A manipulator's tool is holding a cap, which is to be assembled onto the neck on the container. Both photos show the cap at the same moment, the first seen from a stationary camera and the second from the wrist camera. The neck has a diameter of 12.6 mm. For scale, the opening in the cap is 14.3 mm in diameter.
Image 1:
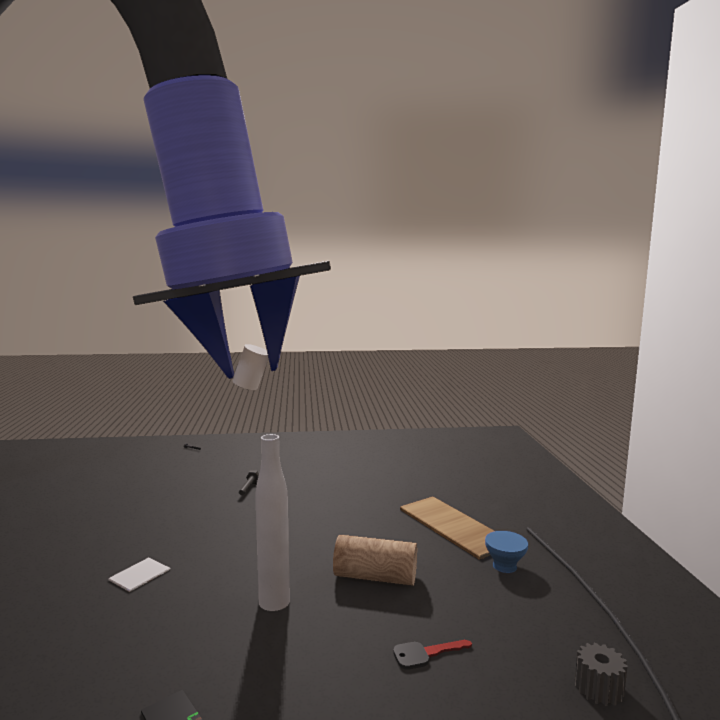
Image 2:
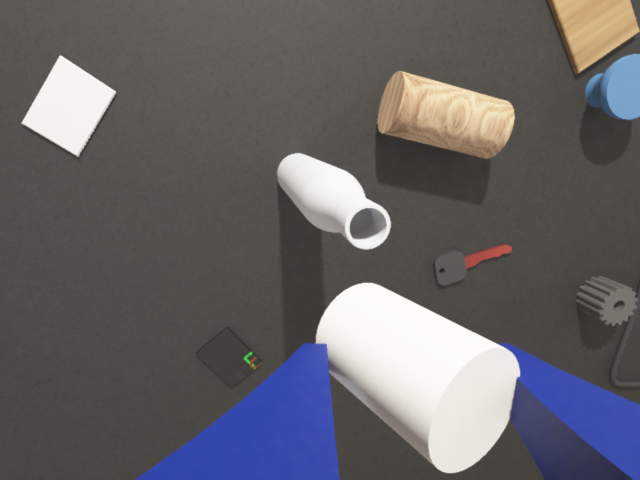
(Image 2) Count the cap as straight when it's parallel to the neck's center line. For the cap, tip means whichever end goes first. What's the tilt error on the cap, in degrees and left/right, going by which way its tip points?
21° left

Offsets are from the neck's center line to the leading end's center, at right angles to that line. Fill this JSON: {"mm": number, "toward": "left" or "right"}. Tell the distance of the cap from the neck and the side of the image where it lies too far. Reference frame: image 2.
{"mm": 14.4, "toward": "left"}

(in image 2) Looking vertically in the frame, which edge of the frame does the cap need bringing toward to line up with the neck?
The top edge

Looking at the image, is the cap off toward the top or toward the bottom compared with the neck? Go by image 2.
It's off toward the bottom of the image.
